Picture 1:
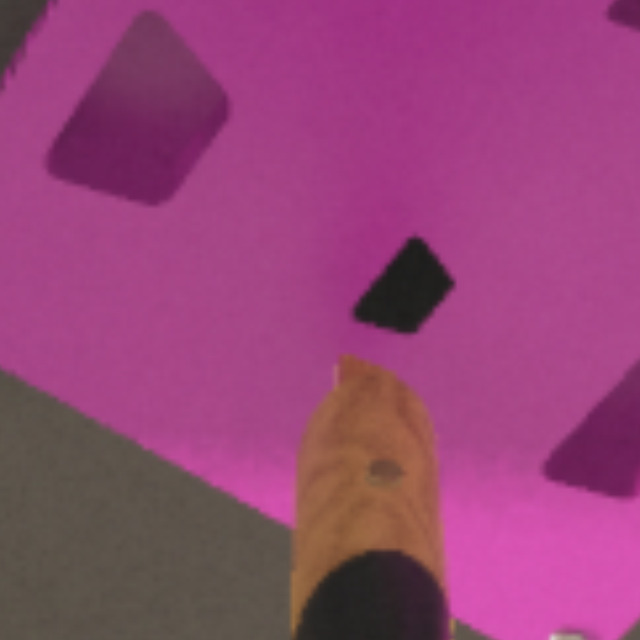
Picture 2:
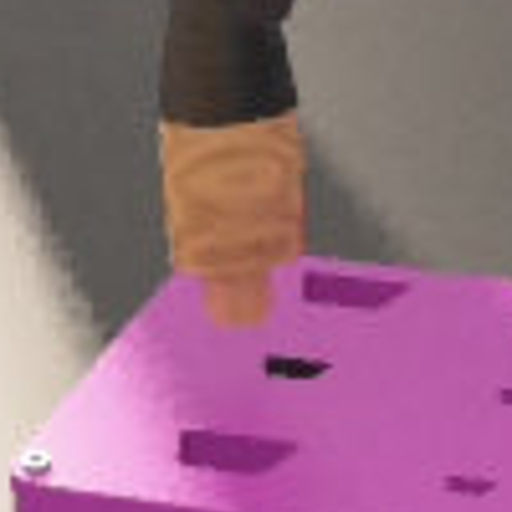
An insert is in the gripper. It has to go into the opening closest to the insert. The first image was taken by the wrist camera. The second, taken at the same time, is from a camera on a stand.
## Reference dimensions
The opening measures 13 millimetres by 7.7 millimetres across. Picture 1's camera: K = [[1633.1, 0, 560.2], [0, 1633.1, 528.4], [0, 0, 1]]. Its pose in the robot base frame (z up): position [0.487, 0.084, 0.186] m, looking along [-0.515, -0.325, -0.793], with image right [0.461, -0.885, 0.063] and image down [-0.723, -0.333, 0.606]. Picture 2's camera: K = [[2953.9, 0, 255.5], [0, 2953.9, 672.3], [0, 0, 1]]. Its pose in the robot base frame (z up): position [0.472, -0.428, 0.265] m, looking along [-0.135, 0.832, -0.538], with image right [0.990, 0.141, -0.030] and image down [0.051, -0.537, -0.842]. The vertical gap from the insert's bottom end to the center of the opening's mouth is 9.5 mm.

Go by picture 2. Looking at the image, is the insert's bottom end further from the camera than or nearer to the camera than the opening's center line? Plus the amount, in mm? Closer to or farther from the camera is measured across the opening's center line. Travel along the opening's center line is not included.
further, 2.3 mm
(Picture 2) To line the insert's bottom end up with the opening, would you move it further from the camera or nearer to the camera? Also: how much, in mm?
nearer, 2.3 mm
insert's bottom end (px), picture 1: (364, 399)
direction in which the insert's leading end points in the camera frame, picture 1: [-0.11, -0.63, 0.77]
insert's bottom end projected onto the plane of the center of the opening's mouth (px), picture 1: (366, 354)
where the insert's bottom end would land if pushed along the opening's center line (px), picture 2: (242, 364)
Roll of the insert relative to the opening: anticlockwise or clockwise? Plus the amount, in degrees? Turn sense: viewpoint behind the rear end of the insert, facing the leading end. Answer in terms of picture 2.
anticlockwise, 28 degrees
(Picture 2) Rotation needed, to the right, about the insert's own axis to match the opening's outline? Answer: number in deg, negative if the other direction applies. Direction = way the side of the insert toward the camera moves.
-28
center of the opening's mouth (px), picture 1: (407, 292)
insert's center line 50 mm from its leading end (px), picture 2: (225, 58)
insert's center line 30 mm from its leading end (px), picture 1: (368, 575)
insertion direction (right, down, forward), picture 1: [-0.06, -0.61, 0.79]
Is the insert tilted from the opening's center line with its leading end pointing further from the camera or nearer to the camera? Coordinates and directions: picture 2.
further
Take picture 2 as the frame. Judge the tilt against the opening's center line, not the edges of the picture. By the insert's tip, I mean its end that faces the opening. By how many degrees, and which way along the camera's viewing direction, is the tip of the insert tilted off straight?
3° away from the camera
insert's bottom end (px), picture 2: (240, 316)
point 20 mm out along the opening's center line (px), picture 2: (290, 267)
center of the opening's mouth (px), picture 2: (292, 368)
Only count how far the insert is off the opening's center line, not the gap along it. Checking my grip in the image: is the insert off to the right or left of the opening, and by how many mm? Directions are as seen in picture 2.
Left, 9.2 mm
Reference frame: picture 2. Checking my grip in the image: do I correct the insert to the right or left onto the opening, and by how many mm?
Right, 9.2 mm
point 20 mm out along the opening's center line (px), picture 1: (405, 387)
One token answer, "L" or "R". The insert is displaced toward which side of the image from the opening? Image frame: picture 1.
L
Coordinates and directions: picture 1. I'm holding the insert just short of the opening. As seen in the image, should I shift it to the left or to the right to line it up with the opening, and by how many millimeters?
To the right, 4.3 mm
